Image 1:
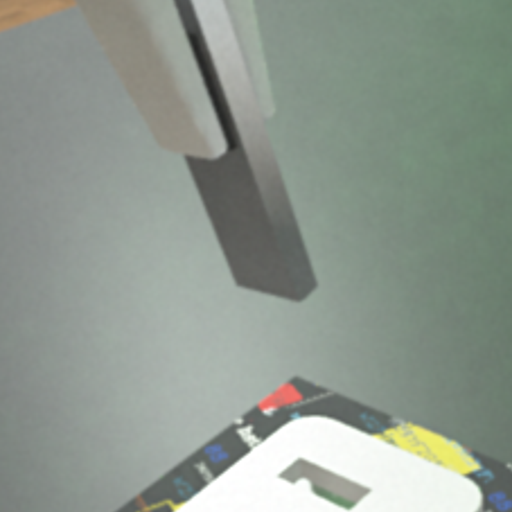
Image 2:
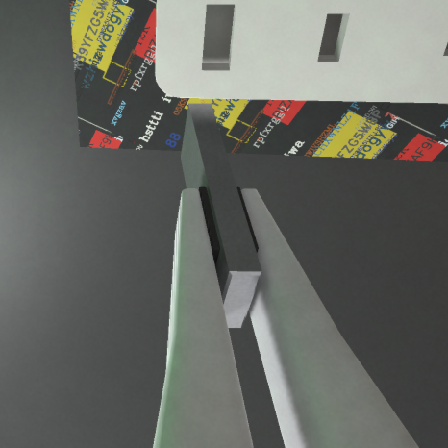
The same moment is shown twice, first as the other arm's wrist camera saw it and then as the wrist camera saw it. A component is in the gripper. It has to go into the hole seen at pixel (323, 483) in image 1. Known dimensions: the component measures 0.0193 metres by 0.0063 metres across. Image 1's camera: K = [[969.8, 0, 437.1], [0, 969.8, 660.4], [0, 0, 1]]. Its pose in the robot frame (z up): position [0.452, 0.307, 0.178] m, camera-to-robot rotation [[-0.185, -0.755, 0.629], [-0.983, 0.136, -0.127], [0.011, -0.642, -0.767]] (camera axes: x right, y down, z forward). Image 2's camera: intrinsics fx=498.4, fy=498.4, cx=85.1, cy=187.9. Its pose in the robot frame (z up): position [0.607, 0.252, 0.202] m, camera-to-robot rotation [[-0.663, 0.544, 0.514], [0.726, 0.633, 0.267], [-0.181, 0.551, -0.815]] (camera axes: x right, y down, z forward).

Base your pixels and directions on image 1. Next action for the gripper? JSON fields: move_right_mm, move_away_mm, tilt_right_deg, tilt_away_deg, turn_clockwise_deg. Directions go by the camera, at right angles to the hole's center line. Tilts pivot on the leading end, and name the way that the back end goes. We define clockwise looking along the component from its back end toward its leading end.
{"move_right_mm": 5.4, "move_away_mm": -14.4, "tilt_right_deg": 13, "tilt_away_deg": 0, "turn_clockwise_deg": -3}
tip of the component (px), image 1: (277, 288)
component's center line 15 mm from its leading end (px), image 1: (253, 221)
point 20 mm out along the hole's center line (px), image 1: (316, 413)
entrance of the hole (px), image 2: (218, 38)
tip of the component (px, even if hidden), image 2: (194, 130)
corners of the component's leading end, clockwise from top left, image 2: (190, 103), (208, 103), (199, 154), (182, 154)
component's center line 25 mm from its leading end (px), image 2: (208, 188)
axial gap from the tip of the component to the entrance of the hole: 43 mm
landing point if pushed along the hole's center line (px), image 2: (195, 76)
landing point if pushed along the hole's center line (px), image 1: (297, 447)
